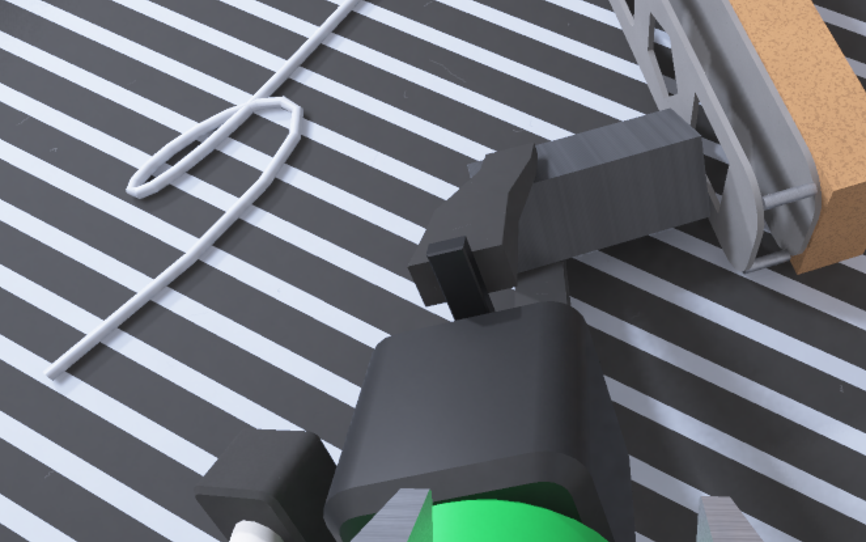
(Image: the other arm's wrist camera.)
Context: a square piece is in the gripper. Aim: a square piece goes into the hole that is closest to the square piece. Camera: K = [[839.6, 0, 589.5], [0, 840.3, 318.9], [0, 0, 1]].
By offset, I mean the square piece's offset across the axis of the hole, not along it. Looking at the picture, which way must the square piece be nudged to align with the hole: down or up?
Up
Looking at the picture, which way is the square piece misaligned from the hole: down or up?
Down
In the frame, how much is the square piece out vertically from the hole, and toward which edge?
0.8 mm, toward the bottom edge
